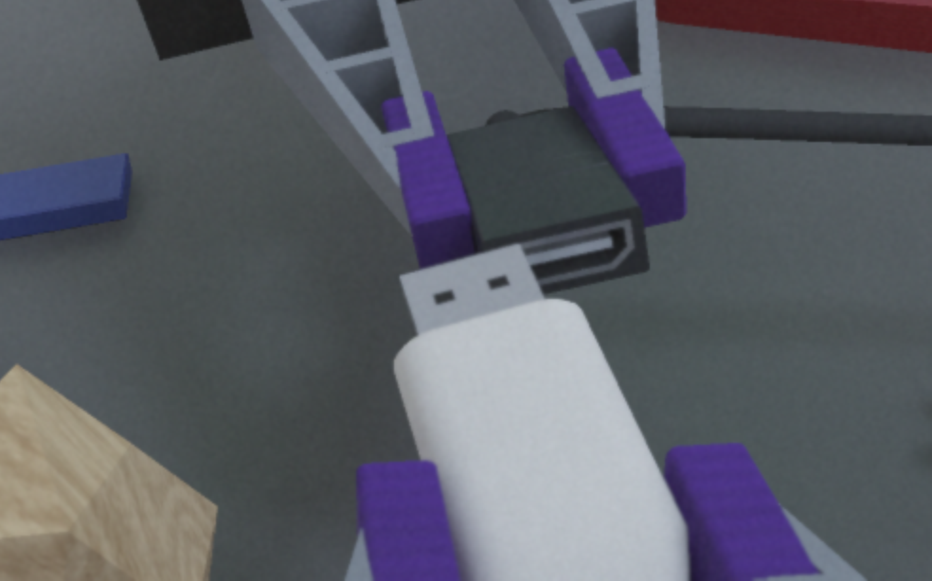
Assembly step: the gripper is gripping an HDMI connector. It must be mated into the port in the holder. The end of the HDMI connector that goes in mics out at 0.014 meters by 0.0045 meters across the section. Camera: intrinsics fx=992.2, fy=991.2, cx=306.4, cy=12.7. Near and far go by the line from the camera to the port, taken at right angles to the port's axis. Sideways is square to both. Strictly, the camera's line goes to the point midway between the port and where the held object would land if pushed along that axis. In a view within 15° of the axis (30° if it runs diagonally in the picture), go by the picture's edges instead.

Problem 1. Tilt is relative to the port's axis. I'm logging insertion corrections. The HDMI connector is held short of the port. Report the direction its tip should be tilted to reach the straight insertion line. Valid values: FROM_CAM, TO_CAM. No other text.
FROM_CAM
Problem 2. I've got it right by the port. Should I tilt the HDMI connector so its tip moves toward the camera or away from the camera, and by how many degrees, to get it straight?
Tip away from the camera, 21°
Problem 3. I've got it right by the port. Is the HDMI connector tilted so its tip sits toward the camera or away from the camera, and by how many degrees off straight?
Tip toward the camera, 21°
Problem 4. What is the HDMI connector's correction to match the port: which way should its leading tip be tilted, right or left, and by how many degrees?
Right, 2 degrees
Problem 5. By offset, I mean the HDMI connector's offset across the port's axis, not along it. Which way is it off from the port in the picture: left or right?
Left
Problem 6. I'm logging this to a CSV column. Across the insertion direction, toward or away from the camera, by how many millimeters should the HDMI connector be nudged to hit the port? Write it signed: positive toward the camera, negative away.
-5.3
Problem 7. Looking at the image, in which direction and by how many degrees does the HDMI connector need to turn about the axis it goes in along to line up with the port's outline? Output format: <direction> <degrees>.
counterclockwise 2
